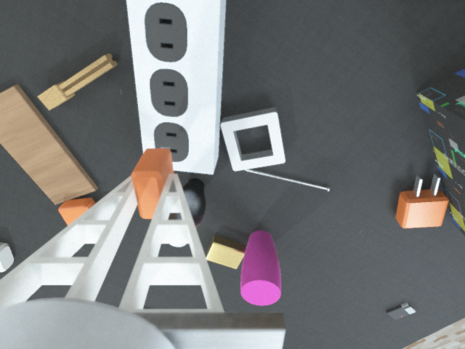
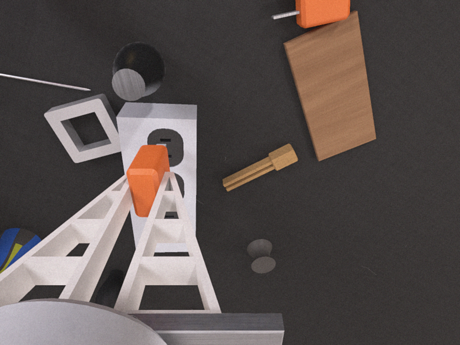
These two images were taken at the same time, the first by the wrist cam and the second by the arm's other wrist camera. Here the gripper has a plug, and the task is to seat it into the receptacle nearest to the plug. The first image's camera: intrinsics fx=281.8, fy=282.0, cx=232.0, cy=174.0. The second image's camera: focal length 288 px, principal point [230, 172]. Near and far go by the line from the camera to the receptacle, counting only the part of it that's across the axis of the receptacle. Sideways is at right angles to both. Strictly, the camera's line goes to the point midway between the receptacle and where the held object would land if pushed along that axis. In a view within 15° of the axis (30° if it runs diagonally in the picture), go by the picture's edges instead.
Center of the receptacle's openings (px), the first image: [171, 143]
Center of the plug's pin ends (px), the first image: [166, 156]
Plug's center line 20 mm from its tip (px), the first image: [160, 171]
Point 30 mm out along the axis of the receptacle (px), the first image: [158, 163]
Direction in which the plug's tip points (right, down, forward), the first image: [0.00, -0.53, 0.85]
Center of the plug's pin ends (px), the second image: [162, 153]
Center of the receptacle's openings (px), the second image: [165, 148]
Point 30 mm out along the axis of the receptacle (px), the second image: [161, 171]
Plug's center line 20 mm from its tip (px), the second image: [156, 169]
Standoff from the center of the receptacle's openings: 13.4 mm
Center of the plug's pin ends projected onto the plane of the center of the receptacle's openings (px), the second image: [164, 144]
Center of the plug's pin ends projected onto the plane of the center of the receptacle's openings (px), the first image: [172, 147]
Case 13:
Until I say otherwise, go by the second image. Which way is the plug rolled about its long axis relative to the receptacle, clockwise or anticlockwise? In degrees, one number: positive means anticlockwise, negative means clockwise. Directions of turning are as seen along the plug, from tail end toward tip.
+4
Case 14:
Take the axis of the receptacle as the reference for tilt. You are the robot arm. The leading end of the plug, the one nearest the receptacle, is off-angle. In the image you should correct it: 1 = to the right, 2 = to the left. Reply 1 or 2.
2
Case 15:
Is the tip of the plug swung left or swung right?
It's swung right.
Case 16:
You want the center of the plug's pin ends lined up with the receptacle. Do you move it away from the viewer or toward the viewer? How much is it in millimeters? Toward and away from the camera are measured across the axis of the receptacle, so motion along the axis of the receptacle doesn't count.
3.4 mm away
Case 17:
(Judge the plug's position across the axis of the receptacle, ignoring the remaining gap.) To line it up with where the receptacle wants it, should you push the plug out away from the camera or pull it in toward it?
Push out
